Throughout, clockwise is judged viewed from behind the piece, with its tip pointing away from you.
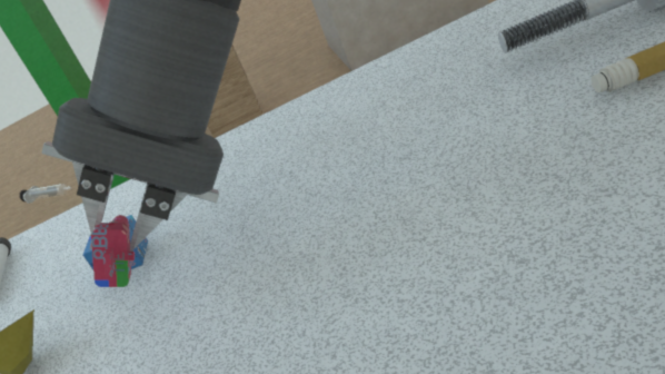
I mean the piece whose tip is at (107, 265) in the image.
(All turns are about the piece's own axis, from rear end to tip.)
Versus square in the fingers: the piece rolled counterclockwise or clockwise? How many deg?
Clockwise, 17°
